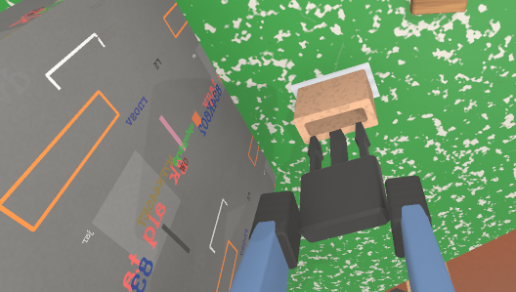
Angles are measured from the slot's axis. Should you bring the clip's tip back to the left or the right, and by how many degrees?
The right, 2°
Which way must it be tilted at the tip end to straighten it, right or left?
right
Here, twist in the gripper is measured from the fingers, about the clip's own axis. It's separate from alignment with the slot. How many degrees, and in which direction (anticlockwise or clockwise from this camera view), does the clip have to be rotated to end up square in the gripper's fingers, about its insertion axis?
11°, clockwise
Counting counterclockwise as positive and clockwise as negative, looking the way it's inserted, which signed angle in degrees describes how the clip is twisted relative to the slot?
2°
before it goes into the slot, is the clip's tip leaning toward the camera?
yes
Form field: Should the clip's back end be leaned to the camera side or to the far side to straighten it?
The back end should be leaned 6° to the camera side.
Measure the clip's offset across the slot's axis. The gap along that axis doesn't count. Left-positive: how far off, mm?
-1 mm
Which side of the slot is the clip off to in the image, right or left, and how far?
Right, 1 mm
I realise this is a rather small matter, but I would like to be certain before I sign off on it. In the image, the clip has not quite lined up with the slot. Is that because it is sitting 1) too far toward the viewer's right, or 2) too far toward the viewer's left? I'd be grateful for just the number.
1
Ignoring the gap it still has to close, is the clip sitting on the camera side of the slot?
No
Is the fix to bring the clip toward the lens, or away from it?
Toward the lens, 4 mm.
